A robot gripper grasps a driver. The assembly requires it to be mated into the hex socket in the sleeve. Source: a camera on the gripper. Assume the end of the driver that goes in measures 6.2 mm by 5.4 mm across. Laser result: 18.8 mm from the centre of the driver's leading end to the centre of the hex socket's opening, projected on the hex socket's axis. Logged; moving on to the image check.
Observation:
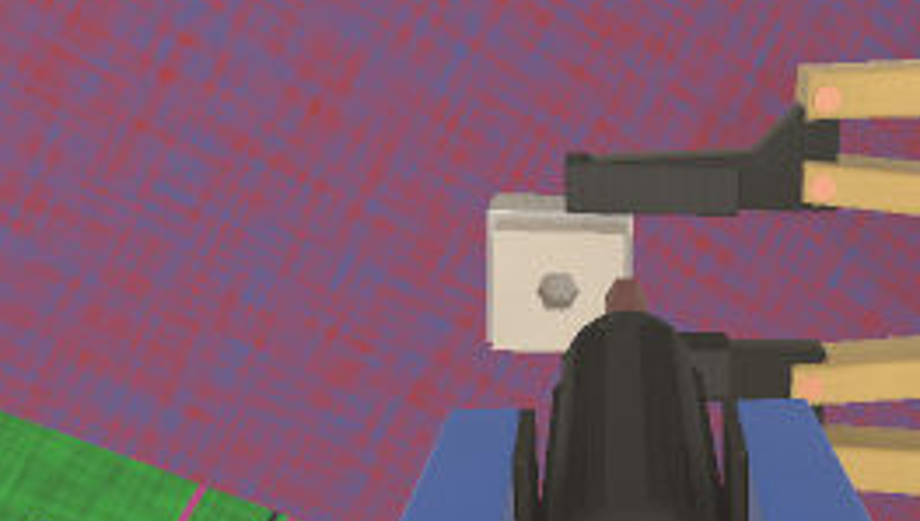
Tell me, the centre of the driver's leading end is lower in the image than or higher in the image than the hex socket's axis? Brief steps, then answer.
Tip at [625, 294], hex socket at [557, 292]
Gap along the axis ≈ 18.8 mm
Pushed straight in, it lands at [624, 265]
Its miss has a component of 26.7 px up in the image
Scale that way ≈ 5.83 px/mm
Offset = 26.7 / 5.83 = 4.6 mm
=> higher
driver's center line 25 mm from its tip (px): [627, 341]
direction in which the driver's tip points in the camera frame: [-0.02, -0.22, 0.98]
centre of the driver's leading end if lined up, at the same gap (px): [553, 323]
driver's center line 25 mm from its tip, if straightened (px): [627, 341]
